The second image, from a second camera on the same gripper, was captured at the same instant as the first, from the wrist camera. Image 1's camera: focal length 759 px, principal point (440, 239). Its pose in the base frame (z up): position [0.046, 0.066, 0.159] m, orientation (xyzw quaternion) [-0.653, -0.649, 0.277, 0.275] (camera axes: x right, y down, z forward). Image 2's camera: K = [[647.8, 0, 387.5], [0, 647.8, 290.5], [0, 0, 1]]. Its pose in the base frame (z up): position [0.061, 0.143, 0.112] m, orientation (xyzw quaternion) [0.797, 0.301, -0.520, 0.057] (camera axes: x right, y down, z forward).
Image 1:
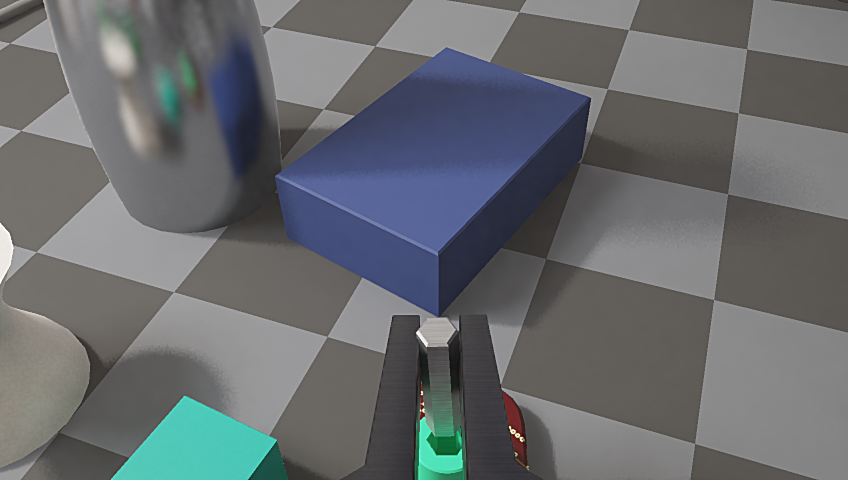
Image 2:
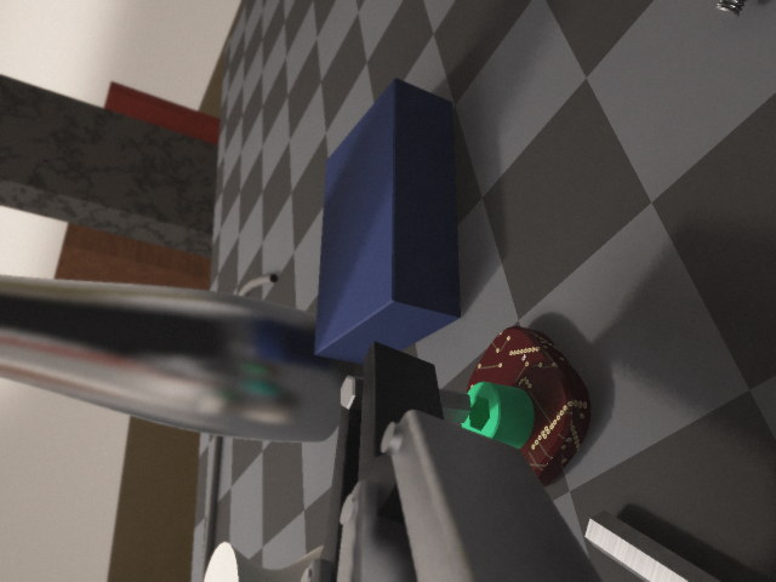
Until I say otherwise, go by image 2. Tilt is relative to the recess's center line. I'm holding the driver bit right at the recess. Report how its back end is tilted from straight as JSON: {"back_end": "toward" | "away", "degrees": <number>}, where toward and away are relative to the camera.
{"back_end": "away", "degrees": 2}
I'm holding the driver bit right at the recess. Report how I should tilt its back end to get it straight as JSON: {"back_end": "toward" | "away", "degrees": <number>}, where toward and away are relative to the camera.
{"back_end": "toward", "degrees": 2}
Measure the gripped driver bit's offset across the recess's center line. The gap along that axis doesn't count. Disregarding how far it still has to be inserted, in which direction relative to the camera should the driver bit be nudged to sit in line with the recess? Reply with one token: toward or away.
toward
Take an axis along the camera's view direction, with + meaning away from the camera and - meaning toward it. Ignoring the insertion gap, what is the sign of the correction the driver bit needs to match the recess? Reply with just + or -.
-
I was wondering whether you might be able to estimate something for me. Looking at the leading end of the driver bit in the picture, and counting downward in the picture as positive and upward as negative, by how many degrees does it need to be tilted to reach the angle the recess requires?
+2°
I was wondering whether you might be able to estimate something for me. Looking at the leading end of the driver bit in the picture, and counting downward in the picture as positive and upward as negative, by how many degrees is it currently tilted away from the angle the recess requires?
-2°
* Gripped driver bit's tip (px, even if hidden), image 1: (444, 423)
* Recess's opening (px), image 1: (447, 439)
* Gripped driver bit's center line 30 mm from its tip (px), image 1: (437, 332)
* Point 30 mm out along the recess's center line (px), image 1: (447, 351)
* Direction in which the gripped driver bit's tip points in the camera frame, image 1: [0.05, 0.72, 0.69]
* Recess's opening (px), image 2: (479, 413)
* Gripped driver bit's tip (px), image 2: (463, 407)
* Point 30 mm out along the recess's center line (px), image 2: (367, 394)
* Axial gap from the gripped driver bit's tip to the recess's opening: 3.2 mm
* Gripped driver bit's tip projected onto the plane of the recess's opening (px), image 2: (474, 409)
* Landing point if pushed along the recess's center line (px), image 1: (444, 431)
